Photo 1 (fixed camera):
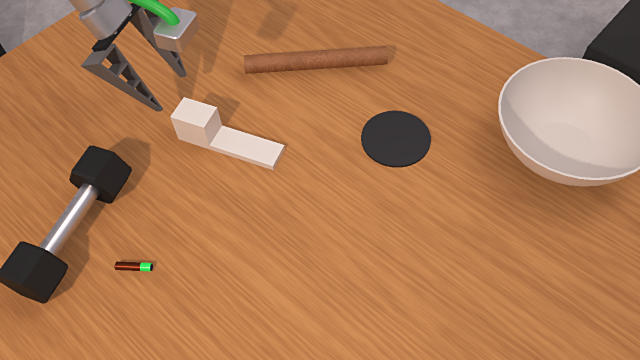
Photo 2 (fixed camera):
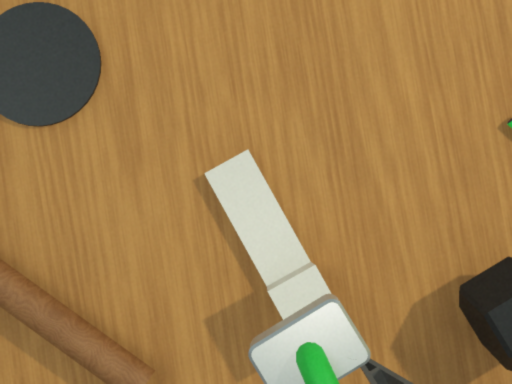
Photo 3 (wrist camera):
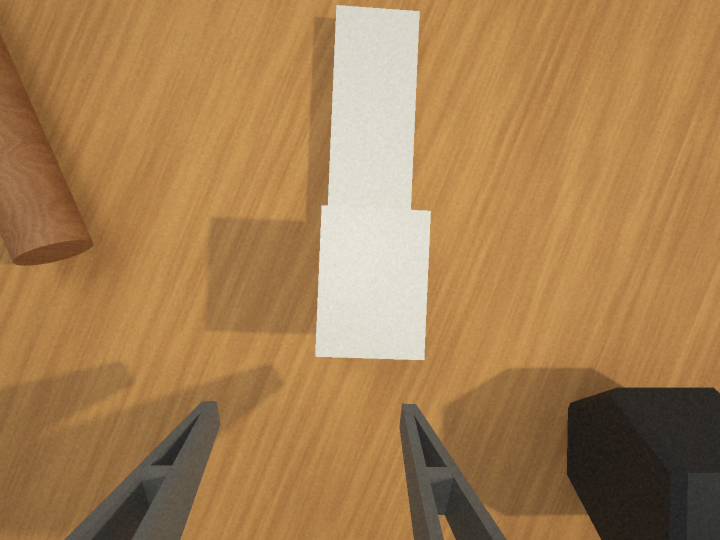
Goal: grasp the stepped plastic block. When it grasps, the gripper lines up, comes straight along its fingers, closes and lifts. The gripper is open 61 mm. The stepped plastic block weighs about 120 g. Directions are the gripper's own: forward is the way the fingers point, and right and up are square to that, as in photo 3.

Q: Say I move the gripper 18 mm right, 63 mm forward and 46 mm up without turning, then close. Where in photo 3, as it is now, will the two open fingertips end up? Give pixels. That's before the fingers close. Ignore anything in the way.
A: (294, 223) and (432, 228)

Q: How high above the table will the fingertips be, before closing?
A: 11 mm

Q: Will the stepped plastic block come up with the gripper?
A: Yes.
